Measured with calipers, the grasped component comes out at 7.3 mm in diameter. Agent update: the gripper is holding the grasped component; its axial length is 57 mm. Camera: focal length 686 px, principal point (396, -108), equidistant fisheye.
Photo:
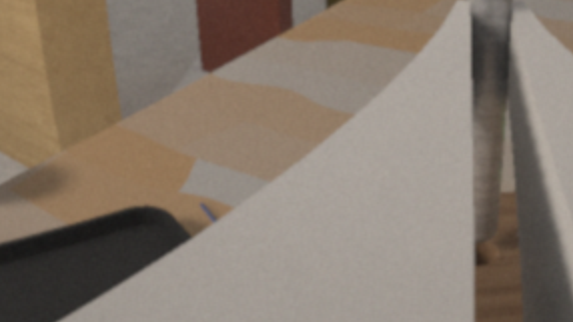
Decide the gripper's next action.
It's lined up and straight, so push it straight in.

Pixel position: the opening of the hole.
(477, 252)

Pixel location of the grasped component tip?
(478, 239)

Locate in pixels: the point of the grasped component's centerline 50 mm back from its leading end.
(491, 6)

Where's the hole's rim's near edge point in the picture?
(476, 264)

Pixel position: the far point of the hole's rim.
(478, 240)

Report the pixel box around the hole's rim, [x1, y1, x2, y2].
[457, 240, 497, 264]

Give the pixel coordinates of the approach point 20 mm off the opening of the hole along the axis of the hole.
(482, 171)

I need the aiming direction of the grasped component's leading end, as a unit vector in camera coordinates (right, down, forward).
[0.00, 0.99, 0.15]

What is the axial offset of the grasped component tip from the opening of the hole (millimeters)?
3.2 mm

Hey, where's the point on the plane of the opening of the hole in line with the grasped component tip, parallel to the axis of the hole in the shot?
(477, 251)

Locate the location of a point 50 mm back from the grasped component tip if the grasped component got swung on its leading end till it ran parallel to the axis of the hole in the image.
(491, 6)
